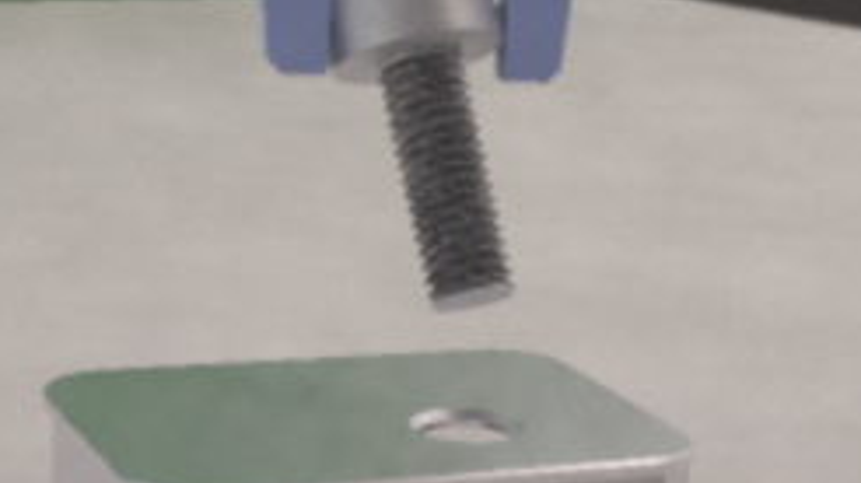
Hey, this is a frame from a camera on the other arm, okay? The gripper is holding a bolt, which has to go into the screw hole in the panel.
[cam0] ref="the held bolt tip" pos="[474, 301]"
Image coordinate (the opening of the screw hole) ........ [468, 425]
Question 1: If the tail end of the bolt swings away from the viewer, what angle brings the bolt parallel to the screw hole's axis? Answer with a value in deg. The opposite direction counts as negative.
-22
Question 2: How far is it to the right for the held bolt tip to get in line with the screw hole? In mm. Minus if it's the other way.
0
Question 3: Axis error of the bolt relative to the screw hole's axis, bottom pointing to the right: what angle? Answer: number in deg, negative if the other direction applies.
16
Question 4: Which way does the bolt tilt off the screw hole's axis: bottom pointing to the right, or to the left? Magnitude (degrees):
Right, 16 degrees
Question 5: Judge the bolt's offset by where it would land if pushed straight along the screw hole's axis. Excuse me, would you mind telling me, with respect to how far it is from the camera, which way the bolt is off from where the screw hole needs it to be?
Too far from the camera
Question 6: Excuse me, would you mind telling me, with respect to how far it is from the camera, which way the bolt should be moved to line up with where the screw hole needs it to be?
Nearer the camera
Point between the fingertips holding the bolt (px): [412, 76]
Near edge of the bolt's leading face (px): [469, 295]
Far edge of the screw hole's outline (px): [468, 411]
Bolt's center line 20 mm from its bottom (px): [433, 122]
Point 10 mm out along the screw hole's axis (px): [472, 335]
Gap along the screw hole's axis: 13 mm
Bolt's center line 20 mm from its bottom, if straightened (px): [483, 116]
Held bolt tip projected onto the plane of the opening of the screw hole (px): [468, 416]
